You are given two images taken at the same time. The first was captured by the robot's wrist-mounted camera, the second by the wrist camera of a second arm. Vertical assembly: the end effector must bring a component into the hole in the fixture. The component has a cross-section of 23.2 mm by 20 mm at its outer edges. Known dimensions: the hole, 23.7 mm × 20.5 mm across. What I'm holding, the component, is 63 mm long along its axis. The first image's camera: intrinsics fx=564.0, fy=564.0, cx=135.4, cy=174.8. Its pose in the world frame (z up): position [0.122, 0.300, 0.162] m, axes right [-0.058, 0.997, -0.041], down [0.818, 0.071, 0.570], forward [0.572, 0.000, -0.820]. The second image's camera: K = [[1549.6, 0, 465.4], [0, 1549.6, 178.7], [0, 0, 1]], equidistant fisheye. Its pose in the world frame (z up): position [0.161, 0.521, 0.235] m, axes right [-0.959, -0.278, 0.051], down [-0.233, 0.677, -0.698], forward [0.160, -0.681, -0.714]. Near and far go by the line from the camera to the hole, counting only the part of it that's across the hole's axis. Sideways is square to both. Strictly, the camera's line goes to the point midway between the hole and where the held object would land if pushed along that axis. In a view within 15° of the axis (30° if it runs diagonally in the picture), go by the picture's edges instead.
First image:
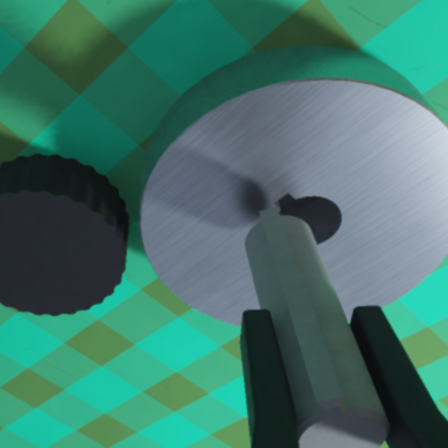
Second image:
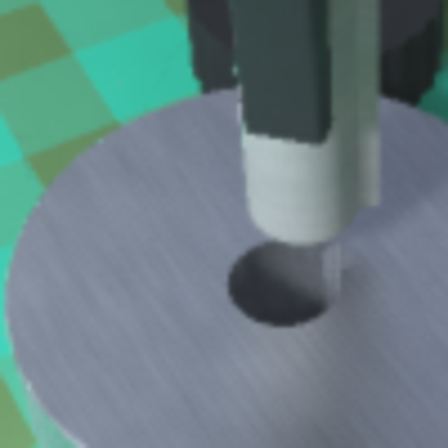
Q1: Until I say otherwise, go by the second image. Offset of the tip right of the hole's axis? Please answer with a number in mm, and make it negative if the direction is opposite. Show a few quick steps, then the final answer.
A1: Tip at (304, 204), hole at (284, 282)
Gap along the axis ≈ 9.1 mm
Pushed straight in, it lands at (305, 238)
Its miss has a component of 23.2 px right
Scale that way ≈ 5.5 px/mm
Offset = 23.2 / 5.5 = 4.2 mm
Answer: +4.2
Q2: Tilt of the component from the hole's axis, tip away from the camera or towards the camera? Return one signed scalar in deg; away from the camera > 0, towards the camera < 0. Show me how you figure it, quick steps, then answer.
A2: If it were straight, the component would be seen about 43° from end-on
It's seen about 41° from end-on
Its rear end leans 43 - 41 = 2° towards the camera, so its tip points away from the camera
Answer: +2
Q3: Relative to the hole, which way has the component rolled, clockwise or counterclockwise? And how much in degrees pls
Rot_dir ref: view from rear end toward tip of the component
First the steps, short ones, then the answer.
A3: Across its tip, its midline runs from (245, 209) to (362, 200)
Matched to the hole, that would run from (253, 228) to (354, 181)
So it's rolled about 26° clockwise
Answer: clockwise, 26 degrees
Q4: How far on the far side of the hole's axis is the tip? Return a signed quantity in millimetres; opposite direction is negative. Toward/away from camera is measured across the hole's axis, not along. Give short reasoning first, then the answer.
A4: The second image: tip at (304, 204), hole at (284, 282)
The first image: tip at (277, 239), hole at (308, 222)
Let g be the gap along the axis, d the offset away from the second image's camera, and s the offset to the right in the second image
s ≈ 4.2 mm
In the second image it looks 13.7 mm out along the axis: 0.65 g + 0.76 d - 0.01 s = 13.7
In the first image it looks -9.9 mm across the axis (right is positive): -1.0 d + 0.07 s = -9.9
Solving: g = 9.2 mm, d = 10.2 mm
Answer: +10.2
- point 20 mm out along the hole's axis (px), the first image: (323, 267)
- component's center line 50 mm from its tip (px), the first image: (324, 384)
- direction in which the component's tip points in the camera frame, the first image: [-0.01, -0.57, 0.82]
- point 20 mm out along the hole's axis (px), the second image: (280, 205)
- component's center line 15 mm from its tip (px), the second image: (301, 148)
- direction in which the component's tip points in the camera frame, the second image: [-0.04, 0.66, 0.75]
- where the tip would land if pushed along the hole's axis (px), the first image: (272, 219)
